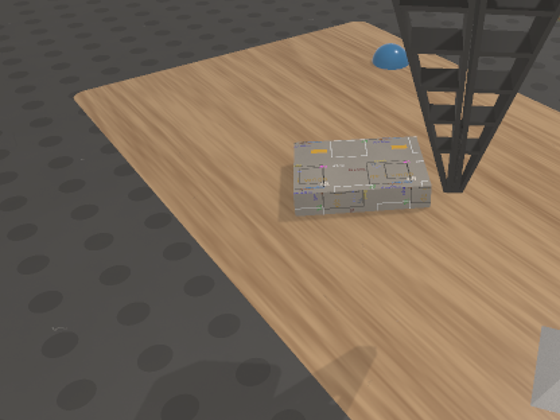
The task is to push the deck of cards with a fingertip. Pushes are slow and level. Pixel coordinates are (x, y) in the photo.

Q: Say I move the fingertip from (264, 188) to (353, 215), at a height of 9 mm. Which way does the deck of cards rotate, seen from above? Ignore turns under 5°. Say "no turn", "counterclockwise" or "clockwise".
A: counterclockwise
